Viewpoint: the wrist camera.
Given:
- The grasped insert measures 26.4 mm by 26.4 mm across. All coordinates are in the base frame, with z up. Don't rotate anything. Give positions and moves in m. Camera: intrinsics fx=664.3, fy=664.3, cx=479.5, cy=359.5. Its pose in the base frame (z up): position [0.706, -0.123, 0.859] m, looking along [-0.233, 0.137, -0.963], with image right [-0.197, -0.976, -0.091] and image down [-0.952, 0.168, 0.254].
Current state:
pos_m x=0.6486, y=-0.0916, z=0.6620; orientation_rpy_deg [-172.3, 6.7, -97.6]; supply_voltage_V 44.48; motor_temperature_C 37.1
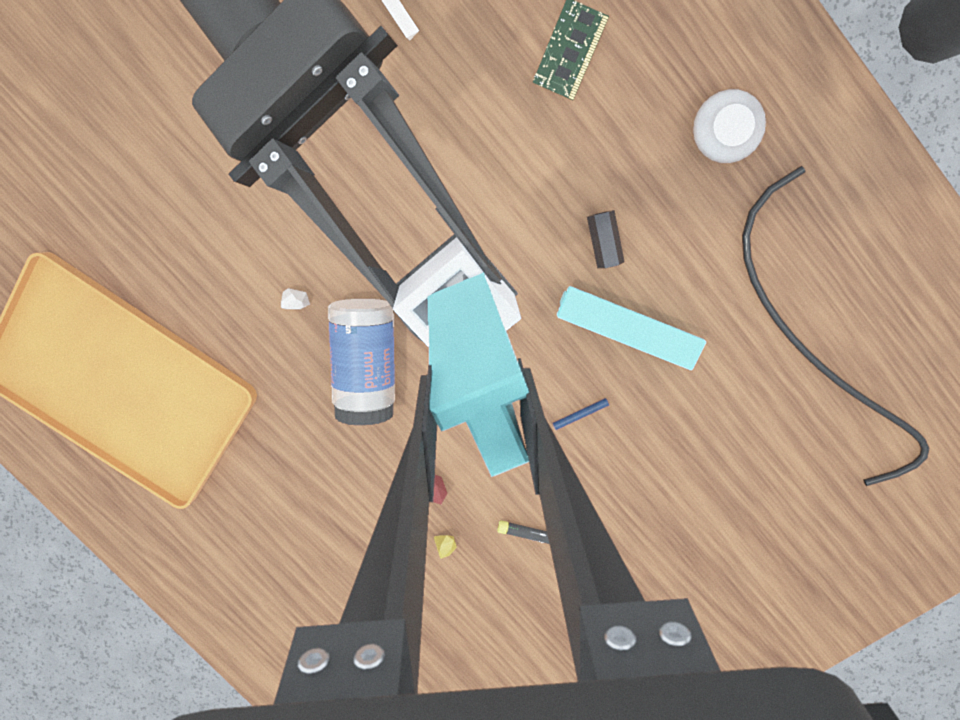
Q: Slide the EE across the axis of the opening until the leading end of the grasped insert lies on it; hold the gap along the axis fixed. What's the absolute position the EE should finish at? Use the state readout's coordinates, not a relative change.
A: x=0.6454, y=-0.0866, z=0.6620
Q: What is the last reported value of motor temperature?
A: 37.1 C
